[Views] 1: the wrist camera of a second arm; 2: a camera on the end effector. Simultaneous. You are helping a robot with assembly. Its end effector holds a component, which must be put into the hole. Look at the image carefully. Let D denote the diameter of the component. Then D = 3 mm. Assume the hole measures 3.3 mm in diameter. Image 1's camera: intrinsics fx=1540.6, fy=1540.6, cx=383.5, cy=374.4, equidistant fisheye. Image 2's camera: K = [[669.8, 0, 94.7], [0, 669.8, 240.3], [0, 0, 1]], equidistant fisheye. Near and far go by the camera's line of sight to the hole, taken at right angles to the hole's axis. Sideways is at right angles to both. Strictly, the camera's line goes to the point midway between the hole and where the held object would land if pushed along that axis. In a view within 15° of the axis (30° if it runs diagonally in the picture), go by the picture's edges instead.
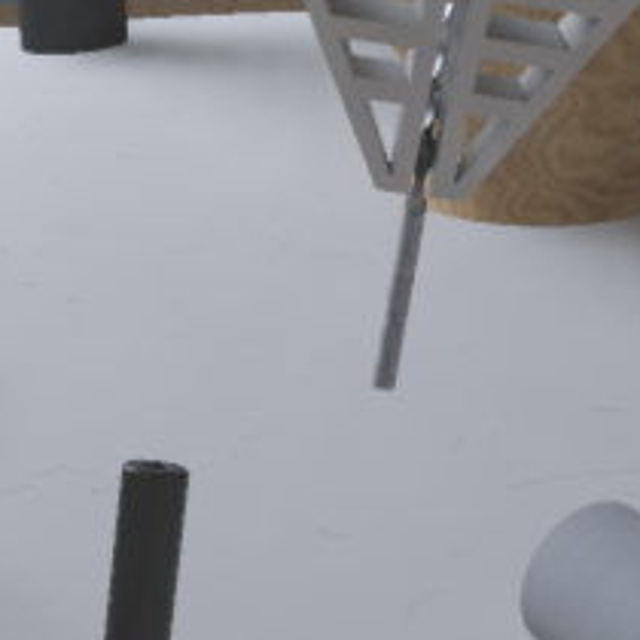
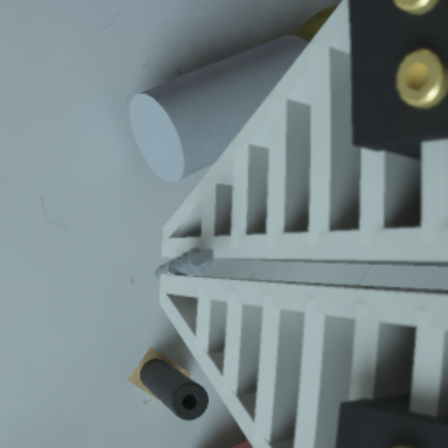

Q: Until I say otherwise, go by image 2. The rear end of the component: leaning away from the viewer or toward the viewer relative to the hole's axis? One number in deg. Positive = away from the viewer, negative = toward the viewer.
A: -8

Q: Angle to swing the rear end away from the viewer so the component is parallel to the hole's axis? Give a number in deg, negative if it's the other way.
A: 8

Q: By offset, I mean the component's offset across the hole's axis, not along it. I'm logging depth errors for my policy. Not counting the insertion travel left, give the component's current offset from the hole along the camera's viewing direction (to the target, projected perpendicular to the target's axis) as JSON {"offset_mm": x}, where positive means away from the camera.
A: {"offset_mm": -20.7}

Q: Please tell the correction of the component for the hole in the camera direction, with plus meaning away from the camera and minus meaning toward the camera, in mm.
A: +20.7 mm
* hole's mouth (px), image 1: x=156, y=466
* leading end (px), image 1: x=382, y=390
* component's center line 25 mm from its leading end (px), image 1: x=416, y=202
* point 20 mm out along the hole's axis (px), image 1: x=175, y=305
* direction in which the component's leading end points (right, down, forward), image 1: [-0.17, 0.98, -0.03]
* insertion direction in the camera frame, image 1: [-0.14, 0.98, 0.11]
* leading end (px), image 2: x=162, y=273
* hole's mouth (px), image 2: x=190, y=401
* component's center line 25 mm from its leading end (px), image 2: x=176, y=267
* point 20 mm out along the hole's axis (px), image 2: x=217, y=423
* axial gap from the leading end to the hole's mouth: 11.6 mm
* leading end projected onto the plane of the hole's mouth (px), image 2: x=150, y=272
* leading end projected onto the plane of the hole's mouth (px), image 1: x=370, y=477

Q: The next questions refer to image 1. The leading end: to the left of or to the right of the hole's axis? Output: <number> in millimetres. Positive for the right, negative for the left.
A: 27.3

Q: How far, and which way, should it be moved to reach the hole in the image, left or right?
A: 27.3 mm left
